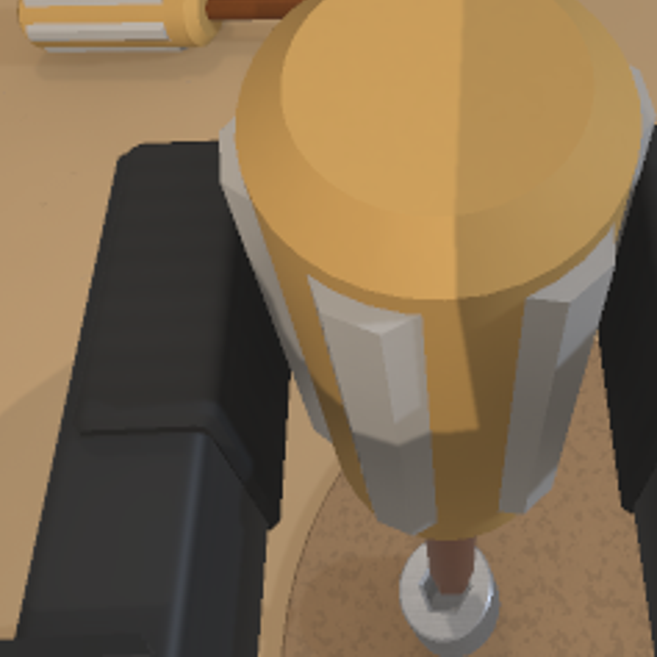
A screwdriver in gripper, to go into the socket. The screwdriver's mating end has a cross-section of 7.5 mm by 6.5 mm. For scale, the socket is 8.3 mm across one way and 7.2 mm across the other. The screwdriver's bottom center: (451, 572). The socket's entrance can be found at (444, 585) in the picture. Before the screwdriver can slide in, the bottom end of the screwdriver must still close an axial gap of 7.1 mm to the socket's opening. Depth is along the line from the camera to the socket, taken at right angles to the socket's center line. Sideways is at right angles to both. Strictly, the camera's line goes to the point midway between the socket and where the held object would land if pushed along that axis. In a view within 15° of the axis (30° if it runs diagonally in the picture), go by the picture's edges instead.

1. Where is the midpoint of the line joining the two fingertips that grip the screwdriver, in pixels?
(441, 222)
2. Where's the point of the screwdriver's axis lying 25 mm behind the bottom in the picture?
(450, 540)
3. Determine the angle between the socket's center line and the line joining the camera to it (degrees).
19
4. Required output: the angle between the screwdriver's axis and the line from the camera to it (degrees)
9
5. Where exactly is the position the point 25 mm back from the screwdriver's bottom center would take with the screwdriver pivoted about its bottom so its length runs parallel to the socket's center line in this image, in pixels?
(424, 516)
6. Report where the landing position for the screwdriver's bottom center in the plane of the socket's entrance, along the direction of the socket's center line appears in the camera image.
(458, 586)
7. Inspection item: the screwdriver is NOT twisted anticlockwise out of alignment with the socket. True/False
False
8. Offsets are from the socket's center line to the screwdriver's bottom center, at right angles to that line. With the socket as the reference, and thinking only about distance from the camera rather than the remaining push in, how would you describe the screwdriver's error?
Closer to the camera than the target
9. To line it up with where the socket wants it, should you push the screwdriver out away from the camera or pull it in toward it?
Push out
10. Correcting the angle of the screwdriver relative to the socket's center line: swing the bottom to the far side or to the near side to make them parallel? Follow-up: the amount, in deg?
11 deg to the near side
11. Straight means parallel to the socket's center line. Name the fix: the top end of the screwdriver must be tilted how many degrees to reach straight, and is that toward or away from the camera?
11 degrees away from the camera
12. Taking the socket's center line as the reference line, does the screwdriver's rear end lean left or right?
right
